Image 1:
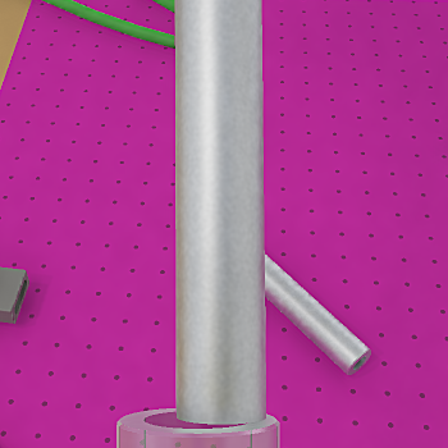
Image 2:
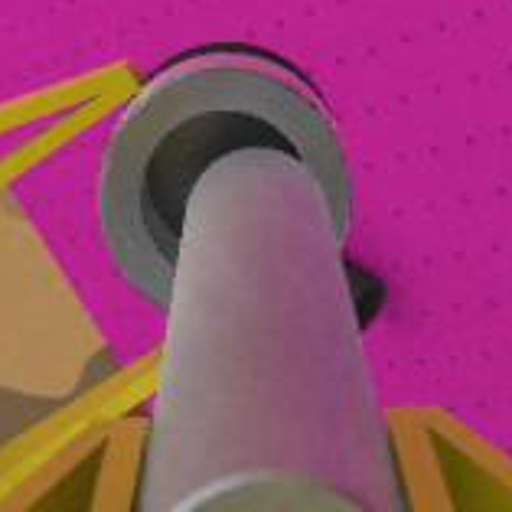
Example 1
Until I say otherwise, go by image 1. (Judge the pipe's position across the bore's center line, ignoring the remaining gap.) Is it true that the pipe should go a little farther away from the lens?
No
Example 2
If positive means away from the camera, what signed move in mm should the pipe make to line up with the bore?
-1.2 mm
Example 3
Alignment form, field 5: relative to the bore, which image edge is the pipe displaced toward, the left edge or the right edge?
Right edge
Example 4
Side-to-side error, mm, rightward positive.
3.1 mm
